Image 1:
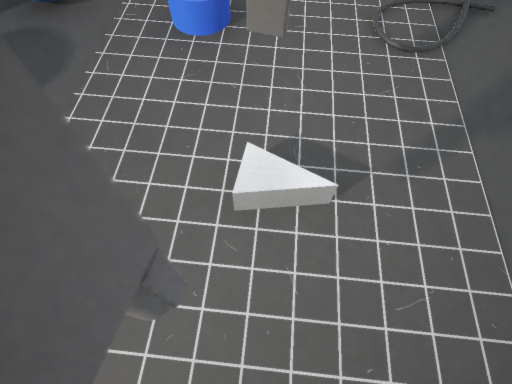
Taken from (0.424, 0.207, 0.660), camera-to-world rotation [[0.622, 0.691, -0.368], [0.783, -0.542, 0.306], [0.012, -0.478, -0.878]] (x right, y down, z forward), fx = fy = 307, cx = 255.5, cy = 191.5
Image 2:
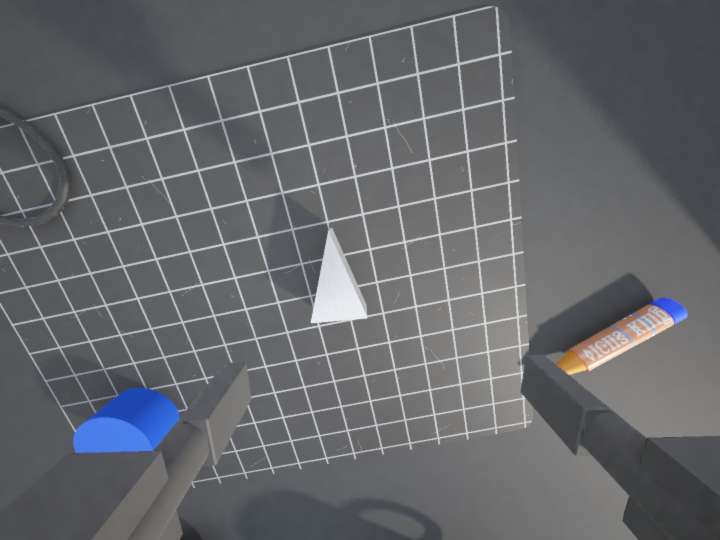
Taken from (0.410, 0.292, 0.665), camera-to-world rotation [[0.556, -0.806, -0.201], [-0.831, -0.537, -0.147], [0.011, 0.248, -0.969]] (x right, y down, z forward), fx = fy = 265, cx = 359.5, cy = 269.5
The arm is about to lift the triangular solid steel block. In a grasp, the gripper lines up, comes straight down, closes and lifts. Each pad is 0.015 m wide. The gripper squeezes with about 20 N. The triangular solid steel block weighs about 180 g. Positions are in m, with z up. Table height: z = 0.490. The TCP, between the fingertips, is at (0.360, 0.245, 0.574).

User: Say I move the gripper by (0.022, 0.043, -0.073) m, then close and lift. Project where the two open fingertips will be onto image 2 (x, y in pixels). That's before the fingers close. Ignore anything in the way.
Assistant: (250, 246) and (425, 242)

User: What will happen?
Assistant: It's held firmly, and lifts cleanly.

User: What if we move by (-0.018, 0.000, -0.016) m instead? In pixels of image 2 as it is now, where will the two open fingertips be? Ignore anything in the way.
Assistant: (245, 385) and (476, 379)

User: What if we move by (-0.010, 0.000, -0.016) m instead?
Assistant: (252, 374) and (487, 368)

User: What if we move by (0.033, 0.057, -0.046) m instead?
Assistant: (214, 222) and (428, 217)

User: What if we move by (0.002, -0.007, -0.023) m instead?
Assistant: (281, 354) and (506, 349)

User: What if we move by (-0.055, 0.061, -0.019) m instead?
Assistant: (96, 377) and (325, 371)

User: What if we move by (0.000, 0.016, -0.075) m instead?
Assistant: (272, 295) and (435, 291)

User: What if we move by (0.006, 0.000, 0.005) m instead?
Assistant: (252, 377) and (540, 370)
